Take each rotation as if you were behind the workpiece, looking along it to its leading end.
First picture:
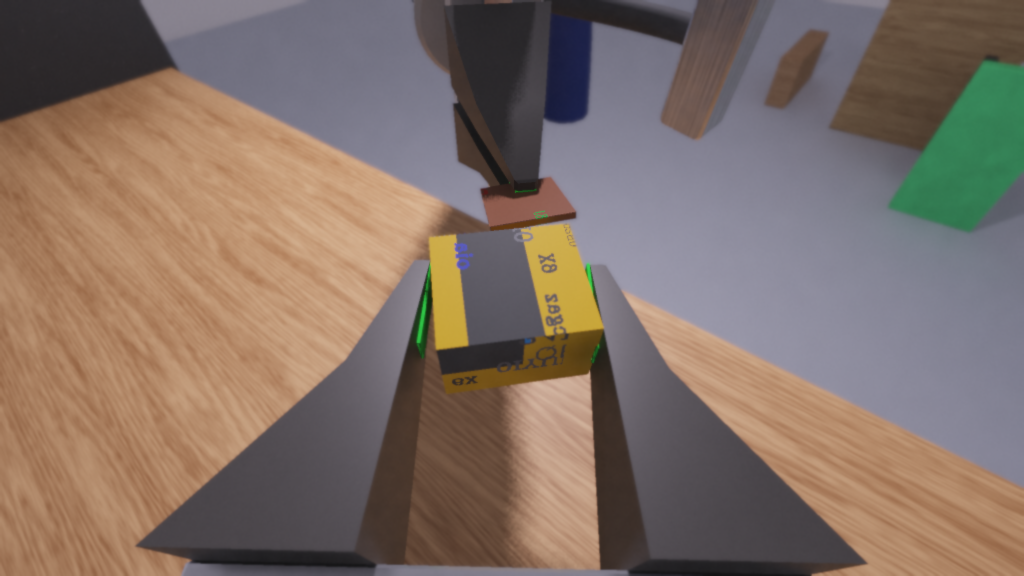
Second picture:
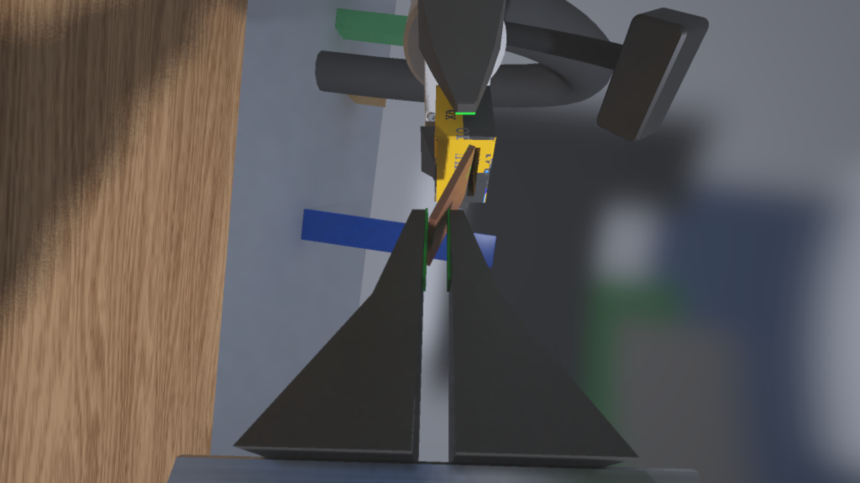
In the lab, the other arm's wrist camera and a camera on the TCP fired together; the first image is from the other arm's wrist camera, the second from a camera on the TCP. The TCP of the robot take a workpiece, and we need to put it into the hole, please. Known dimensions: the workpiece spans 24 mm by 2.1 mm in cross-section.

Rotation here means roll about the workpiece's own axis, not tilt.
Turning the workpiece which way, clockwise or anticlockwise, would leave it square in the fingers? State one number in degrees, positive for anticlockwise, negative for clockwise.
5
